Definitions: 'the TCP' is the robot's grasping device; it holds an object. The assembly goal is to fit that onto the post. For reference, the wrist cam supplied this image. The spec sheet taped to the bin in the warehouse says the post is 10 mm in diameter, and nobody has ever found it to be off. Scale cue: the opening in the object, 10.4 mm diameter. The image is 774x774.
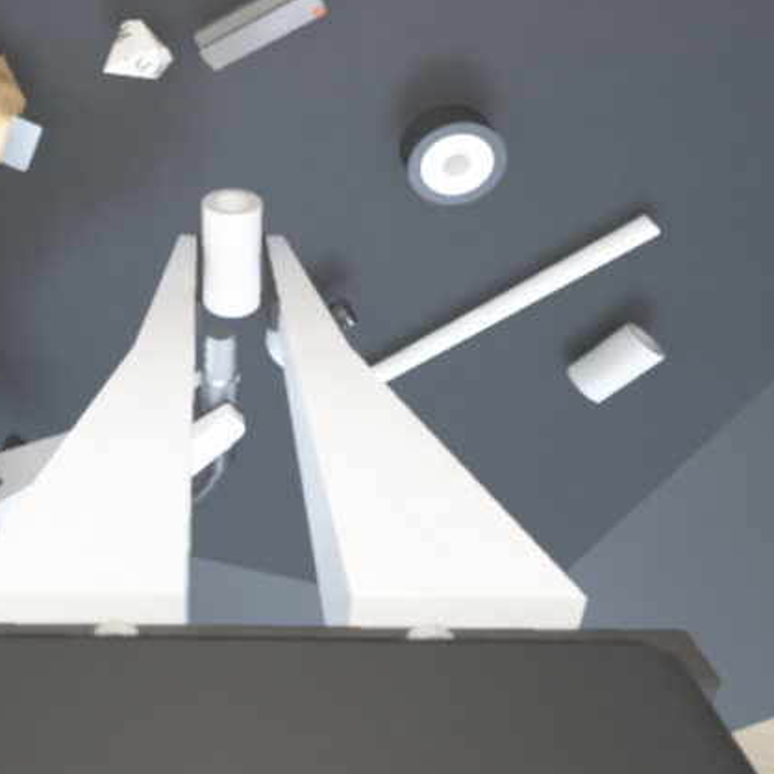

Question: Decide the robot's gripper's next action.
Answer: Move the object 3.1 mm left. Then guide it straight on.
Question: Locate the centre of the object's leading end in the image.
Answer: (231, 300)
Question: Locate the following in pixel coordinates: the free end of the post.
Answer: (220, 332)
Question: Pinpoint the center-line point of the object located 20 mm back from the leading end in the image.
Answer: (231, 238)
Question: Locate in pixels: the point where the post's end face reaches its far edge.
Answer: (220, 324)
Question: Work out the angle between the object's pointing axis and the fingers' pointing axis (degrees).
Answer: 87.7
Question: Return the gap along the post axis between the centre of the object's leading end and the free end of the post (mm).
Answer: 11.0
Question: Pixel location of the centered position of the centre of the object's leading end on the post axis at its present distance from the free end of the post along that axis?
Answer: (220, 300)
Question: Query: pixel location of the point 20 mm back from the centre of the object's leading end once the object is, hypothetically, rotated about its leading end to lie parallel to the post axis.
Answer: (233, 238)
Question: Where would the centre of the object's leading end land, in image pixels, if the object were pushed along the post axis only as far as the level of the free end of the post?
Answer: (230, 332)
